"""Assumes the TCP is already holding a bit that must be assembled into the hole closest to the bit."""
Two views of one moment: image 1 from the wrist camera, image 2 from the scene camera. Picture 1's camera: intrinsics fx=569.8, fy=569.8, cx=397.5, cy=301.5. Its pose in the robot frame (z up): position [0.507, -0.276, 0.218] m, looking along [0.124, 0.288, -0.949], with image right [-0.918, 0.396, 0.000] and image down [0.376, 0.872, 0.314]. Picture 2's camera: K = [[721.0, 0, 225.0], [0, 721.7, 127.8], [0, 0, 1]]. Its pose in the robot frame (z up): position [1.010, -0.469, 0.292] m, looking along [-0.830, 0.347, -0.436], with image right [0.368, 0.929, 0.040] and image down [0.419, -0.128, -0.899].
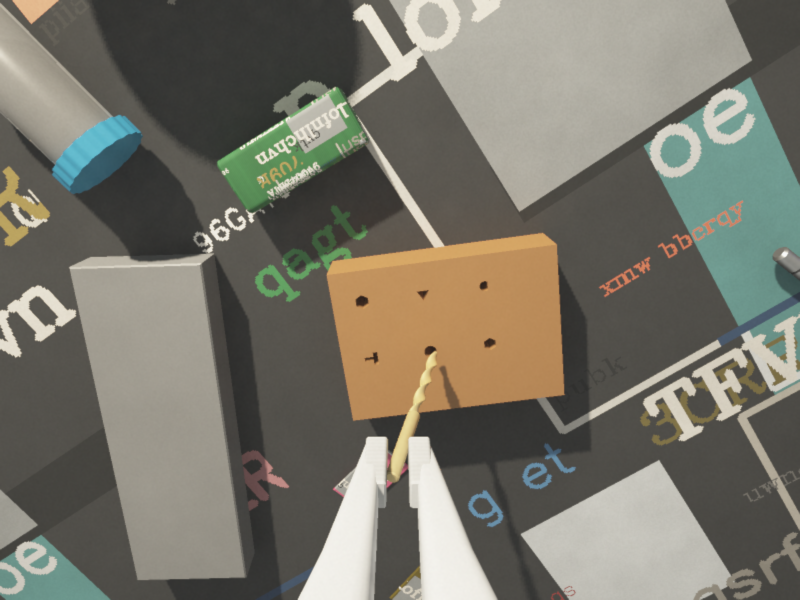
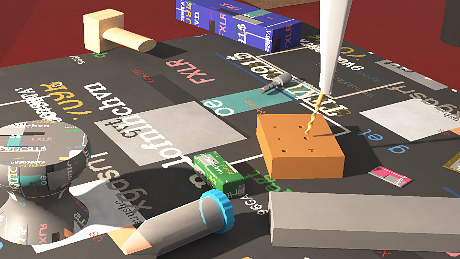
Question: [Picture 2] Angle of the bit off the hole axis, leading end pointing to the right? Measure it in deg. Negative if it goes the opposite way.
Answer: -12.5
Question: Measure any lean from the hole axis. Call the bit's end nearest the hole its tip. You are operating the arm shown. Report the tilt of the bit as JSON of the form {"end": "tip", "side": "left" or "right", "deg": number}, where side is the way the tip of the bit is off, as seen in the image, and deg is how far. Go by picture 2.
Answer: {"end": "tip", "side": "left", "deg": 12.5}
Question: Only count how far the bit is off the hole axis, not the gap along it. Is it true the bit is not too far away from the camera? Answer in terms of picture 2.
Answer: No
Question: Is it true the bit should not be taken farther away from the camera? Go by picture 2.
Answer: Yes
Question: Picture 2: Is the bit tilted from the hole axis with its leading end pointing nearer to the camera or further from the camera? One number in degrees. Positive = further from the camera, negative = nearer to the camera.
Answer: 13.4
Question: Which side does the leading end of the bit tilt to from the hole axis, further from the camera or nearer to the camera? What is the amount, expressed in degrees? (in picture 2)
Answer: 13.4° further
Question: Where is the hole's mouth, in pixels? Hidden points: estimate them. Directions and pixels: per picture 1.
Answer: [430, 351]
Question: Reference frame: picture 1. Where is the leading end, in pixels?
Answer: [434, 355]
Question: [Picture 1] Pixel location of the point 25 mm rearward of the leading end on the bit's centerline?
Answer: [420, 397]
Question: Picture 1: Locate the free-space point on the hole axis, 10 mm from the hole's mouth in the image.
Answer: [432, 362]
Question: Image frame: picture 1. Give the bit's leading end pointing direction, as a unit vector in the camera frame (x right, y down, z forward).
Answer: [0.25, -0.48, 0.84]
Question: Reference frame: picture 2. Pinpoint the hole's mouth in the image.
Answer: [306, 138]
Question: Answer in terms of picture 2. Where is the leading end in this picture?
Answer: [306, 133]
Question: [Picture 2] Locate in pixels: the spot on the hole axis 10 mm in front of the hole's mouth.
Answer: [307, 127]
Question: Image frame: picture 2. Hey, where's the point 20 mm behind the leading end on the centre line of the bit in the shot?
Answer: [313, 116]
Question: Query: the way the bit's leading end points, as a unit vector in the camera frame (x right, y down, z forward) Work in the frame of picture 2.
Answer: [-0.22, 0.74, 0.64]
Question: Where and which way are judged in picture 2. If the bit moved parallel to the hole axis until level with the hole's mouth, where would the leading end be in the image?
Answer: [306, 137]
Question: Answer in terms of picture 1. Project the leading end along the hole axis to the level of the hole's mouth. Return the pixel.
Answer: [434, 351]
